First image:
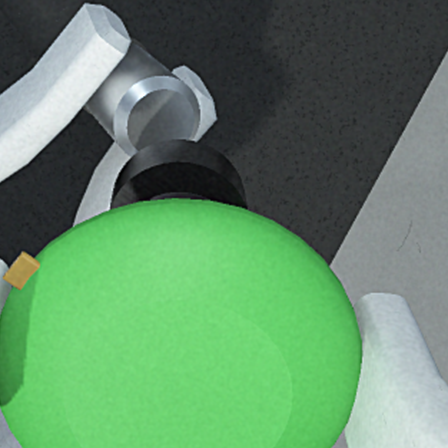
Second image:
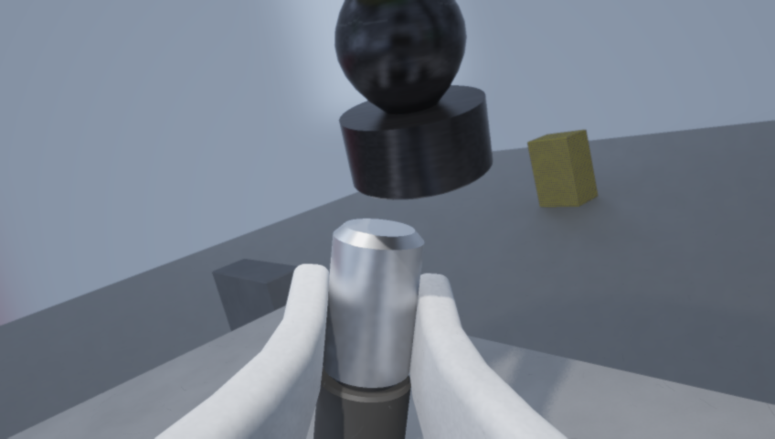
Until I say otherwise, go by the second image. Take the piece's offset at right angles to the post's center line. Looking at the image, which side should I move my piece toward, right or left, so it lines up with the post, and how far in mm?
Left, 6 mm

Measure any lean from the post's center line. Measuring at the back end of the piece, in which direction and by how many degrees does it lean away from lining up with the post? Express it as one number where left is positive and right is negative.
+15°

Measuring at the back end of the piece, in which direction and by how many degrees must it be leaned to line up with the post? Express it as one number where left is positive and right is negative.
-15°

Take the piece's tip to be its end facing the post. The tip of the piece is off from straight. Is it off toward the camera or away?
away

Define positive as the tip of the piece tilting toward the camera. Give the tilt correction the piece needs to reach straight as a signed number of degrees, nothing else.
14

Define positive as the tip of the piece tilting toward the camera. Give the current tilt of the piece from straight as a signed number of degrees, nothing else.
-14

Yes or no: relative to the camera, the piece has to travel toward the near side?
No

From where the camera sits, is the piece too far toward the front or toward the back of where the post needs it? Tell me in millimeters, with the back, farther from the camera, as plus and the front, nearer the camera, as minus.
-7 mm
